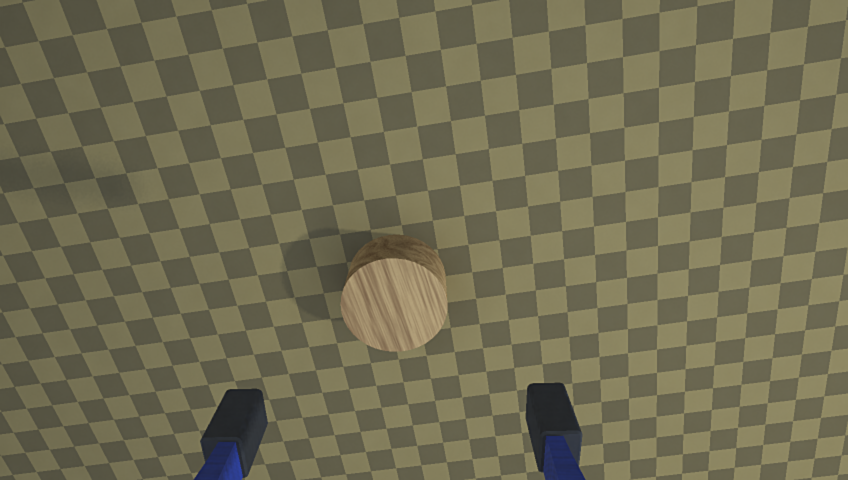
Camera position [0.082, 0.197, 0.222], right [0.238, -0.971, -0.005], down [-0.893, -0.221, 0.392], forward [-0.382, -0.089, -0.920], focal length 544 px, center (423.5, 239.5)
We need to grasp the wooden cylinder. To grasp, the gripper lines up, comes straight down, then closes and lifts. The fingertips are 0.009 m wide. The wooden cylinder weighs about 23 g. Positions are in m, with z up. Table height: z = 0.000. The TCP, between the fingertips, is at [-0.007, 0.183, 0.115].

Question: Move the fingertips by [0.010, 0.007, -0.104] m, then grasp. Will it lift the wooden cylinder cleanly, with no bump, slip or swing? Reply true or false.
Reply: false

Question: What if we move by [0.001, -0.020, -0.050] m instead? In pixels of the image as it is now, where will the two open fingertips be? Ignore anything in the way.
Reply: [366, 314] and [558, 309]

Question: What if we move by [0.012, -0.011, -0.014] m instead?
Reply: [325, 343] and [569, 338]

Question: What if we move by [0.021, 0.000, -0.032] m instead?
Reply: [305, 275] and [529, 270]

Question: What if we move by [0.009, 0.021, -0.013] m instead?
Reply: [202, 330] and [448, 324]

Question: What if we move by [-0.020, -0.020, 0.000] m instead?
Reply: [331, 478] and [574, 474]
